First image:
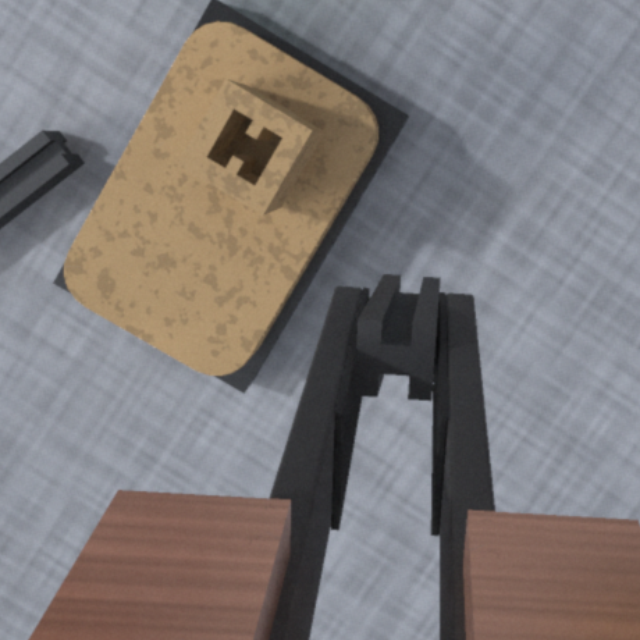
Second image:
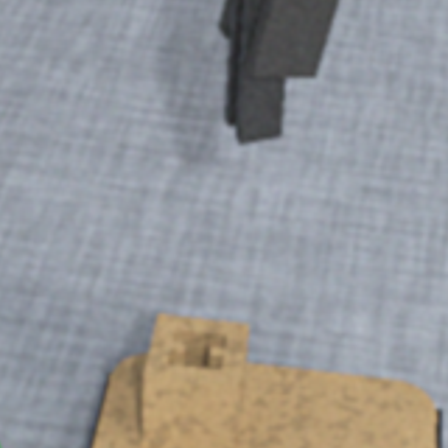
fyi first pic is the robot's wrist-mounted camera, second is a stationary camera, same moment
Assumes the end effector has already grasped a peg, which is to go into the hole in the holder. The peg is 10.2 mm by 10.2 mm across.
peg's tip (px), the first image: x=410, y=303
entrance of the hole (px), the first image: x=244, y=147
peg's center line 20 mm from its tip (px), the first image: x=404, y=325
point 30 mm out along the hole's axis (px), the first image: x=207, y=148
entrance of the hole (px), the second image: x=197, y=349
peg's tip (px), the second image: x=252, y=128
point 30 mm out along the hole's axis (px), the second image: x=203, y=242
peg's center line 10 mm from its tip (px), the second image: x=255, y=92
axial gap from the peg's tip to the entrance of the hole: 0.0289 m
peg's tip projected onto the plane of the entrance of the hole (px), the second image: x=245, y=228
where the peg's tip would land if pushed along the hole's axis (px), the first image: x=414, y=279

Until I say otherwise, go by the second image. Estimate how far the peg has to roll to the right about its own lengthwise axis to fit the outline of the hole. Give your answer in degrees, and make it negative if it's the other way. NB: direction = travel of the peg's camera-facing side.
-27

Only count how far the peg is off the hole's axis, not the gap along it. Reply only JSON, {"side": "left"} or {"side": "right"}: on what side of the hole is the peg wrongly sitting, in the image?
{"side": "right"}

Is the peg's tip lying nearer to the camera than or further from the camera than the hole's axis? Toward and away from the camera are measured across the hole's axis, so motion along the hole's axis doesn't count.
further
